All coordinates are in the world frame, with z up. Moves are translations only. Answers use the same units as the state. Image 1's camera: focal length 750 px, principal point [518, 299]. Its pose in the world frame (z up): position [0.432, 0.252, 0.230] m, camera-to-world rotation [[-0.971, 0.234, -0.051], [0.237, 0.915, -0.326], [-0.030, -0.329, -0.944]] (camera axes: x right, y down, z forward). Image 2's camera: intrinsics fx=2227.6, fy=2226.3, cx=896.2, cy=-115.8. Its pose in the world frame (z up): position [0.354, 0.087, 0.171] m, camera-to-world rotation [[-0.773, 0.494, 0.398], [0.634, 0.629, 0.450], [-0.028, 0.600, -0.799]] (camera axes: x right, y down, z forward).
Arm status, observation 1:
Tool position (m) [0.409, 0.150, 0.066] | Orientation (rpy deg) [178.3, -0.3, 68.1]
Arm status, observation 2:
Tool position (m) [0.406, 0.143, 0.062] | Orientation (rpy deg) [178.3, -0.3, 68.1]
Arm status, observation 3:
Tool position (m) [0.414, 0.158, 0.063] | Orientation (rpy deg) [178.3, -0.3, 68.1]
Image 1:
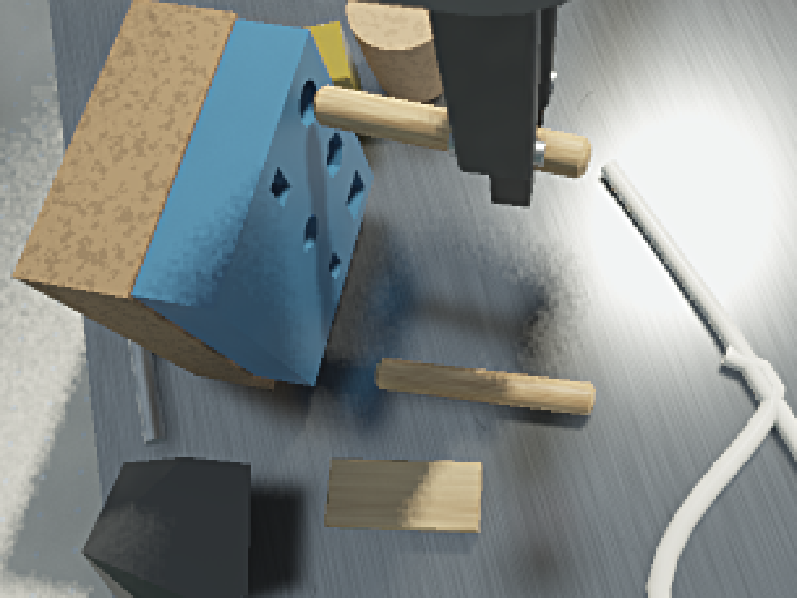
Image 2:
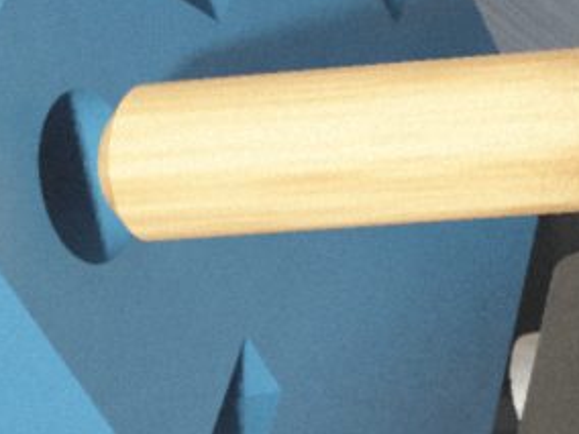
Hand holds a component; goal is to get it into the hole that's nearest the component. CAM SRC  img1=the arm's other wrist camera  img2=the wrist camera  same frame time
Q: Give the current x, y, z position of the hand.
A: [0.414, 0.158, 0.063]
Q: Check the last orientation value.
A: [178.3, -0.3, 68.1]
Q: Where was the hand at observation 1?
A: [0.409, 0.150, 0.066]
